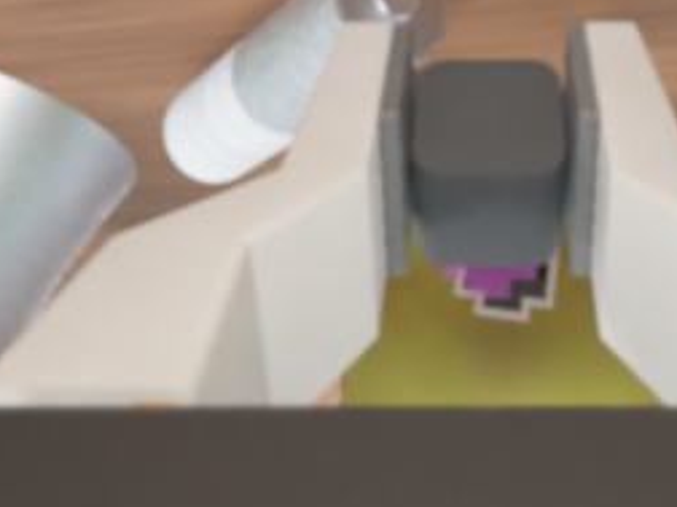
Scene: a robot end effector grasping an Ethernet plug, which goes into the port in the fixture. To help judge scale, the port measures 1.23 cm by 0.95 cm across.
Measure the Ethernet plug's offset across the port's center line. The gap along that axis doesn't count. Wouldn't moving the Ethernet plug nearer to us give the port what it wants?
No

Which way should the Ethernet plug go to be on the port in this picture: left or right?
right

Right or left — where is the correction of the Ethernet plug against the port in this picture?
Right

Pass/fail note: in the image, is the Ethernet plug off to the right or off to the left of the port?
Off to the left

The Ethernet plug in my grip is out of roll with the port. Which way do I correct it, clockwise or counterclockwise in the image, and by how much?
Clockwise, by 8°.

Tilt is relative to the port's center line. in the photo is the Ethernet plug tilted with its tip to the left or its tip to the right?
left

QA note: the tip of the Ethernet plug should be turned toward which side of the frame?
Right
